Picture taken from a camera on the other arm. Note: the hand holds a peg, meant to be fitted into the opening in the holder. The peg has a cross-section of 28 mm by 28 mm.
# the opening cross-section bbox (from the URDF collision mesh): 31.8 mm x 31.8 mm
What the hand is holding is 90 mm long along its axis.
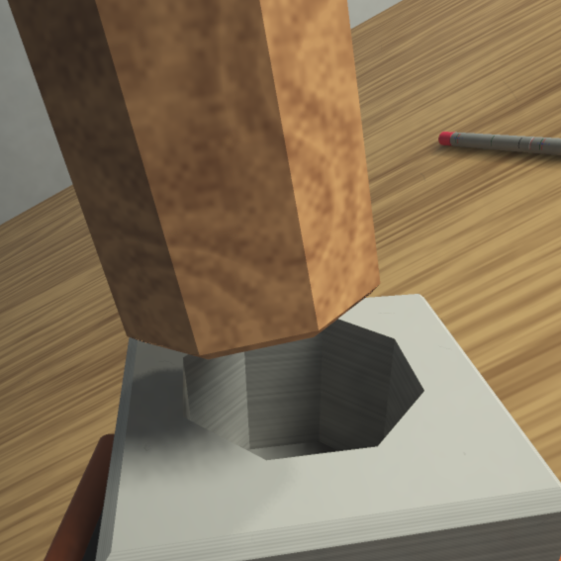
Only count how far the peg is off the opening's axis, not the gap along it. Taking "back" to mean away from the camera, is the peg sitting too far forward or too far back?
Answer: too far forward
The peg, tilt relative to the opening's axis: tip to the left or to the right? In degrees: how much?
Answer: Right, 10°
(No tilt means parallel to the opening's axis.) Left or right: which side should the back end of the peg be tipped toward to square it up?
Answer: Right
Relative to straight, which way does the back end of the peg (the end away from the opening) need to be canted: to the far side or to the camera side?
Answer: Camera side
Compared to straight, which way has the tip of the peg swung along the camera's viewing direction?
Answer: Toward the camera
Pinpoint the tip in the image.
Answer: (255, 299)
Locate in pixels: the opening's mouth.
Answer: (299, 373)
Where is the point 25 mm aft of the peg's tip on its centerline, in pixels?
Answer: (202, 69)
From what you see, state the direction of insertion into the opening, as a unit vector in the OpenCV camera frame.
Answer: [-0.02, 0.84, 0.54]
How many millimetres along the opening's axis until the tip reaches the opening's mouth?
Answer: 14.0 mm
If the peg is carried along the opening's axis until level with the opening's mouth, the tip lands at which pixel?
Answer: (259, 393)
